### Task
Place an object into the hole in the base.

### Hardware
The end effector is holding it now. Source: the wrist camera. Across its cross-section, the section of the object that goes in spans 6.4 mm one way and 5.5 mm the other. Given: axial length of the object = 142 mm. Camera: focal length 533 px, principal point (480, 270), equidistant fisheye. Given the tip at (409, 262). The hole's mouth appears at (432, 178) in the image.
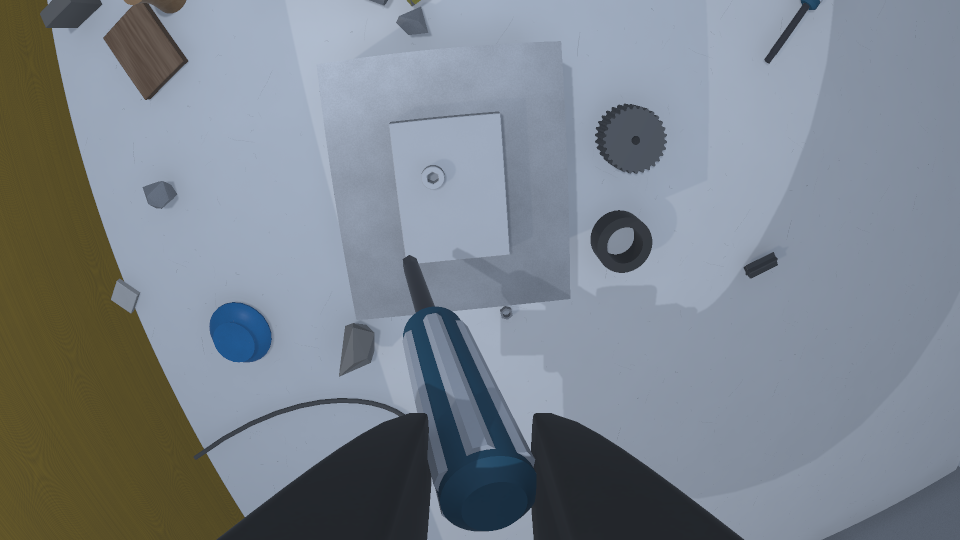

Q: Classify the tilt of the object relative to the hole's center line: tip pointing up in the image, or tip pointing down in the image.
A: down
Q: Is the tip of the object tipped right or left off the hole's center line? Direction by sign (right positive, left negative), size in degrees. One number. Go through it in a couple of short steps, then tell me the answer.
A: Tip at (409, 262)
50 mm back along its center line: (424, 306)
If it were straight, that would be at (401, 319)
The difference has a component of 23.5 px right
At about 3.16 px/mm, that's 23.5 / 3.16 = 7.4 mm
Its back end leans asin(7.4 / 50) = 9° that way, so its tip points left
Answer: -9
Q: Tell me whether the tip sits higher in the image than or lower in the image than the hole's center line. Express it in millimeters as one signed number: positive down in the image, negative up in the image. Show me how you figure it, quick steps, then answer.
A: Tip at (409, 262), hole at (432, 178)
Gap along the axis ≈ 89.1 mm
Pushed straight in, it lands at (418, 204)
Its miss has a component of 26.3 px down in the image
Scale that way ≈ 1.74 px/mm
Offset = 26.3 / 1.74 = 15.1 mm
Answer: 15.1
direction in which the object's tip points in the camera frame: [-0.22, -0.30, 0.93]
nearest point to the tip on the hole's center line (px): (429, 225)
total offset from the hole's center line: 17.3 mm
